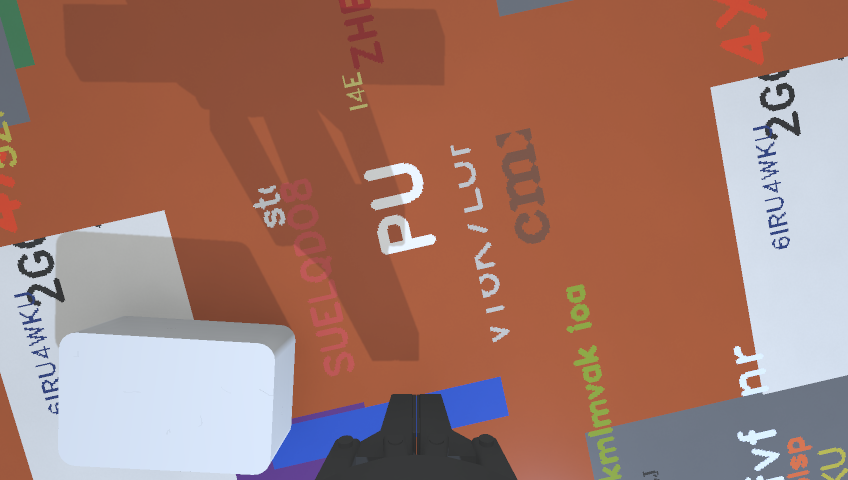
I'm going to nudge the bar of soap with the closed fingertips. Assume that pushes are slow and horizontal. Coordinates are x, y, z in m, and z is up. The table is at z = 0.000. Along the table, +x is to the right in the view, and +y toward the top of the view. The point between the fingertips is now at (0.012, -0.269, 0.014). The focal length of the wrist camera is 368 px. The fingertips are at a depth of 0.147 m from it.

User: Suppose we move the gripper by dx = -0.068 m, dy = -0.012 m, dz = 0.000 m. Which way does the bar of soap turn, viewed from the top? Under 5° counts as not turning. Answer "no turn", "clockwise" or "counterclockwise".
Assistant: clockwise

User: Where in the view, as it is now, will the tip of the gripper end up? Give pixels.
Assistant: (244, 440)

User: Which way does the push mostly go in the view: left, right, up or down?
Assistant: left

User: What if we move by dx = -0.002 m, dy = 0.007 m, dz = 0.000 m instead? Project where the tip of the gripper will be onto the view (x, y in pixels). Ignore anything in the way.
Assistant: (412, 391)
